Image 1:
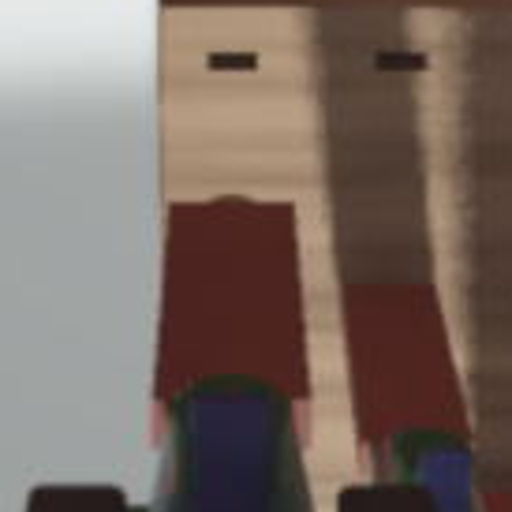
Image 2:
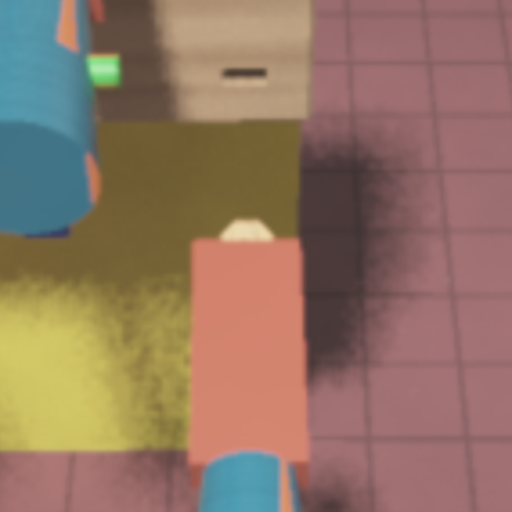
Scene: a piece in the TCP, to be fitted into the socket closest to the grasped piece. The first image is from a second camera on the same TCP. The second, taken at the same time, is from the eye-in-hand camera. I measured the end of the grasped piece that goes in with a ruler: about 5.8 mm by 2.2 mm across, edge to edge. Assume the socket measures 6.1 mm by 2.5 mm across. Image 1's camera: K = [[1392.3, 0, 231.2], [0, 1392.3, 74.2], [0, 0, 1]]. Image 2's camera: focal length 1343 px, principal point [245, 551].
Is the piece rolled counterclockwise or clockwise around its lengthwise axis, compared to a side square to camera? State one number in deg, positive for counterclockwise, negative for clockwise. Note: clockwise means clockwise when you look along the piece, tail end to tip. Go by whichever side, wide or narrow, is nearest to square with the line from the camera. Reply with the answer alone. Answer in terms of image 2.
0

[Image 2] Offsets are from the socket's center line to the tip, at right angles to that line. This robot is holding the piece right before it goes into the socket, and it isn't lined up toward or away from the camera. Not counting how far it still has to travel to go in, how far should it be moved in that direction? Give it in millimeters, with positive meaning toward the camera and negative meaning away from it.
-2.2 mm

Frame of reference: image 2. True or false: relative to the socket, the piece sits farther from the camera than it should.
False

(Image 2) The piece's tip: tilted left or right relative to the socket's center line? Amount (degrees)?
0°
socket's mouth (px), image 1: [232, 61]
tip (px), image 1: [231, 199]
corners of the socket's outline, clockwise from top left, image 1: [206, 51], [258, 51], [258, 70], [206, 70]
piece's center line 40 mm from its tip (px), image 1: [231, 459]
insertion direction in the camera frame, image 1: [0.00, -0.40, 0.92]
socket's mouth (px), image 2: [244, 77]
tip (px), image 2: [246, 224]
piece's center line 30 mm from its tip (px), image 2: [248, 428]
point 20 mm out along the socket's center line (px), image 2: [245, 182]
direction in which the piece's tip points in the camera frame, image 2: [-0.01, -0.84, 0.53]
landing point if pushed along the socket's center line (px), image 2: [244, 62]
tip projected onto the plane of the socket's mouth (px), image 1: [232, 78]
